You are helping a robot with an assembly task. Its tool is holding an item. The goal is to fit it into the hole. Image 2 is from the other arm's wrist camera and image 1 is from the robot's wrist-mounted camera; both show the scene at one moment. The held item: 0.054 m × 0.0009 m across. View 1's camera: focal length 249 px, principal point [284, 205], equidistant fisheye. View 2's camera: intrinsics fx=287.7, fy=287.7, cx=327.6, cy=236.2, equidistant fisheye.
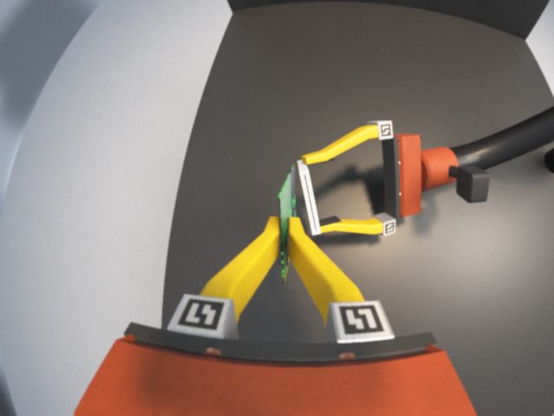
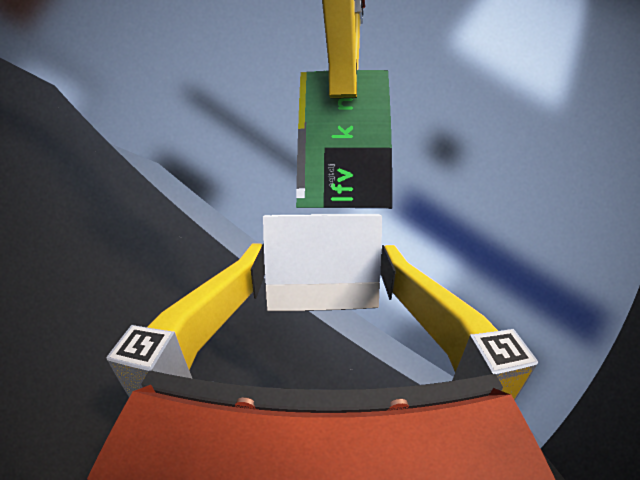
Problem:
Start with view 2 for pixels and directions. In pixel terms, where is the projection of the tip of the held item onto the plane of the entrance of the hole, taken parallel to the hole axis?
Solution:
[343, 213]
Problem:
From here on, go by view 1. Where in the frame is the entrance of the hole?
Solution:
[310, 204]
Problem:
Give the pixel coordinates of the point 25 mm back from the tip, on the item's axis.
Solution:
[292, 205]
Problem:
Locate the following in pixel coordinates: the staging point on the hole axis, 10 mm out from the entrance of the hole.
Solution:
[311, 208]
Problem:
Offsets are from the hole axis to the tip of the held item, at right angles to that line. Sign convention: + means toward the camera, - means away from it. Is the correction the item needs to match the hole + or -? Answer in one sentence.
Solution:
The correction is -.
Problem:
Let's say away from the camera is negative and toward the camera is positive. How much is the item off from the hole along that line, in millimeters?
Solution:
+11.9 mm
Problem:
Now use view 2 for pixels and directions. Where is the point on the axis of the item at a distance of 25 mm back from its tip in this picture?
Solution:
[344, 164]
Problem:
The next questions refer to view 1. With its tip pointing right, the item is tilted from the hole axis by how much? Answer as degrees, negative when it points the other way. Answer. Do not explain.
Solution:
6
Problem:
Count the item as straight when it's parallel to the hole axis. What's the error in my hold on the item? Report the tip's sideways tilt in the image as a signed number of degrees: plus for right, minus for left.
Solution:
6°
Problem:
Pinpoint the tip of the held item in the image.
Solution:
[294, 194]
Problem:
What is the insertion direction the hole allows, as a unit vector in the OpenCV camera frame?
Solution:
[0.02, -0.35, 0.94]
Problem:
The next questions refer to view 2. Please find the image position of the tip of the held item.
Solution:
[343, 208]
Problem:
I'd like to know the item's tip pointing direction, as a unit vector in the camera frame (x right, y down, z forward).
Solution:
[-0.01, 1.00, 0.04]
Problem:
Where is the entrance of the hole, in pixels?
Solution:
[322, 215]
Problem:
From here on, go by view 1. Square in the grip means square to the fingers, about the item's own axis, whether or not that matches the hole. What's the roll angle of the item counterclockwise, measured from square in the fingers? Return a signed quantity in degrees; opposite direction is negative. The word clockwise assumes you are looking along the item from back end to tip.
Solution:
4
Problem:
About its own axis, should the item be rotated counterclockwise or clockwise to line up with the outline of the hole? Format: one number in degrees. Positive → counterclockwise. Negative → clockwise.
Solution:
11
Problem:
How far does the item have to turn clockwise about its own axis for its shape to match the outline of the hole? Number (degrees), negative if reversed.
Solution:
-11
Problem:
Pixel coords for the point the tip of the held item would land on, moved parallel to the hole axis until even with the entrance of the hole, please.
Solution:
[294, 193]
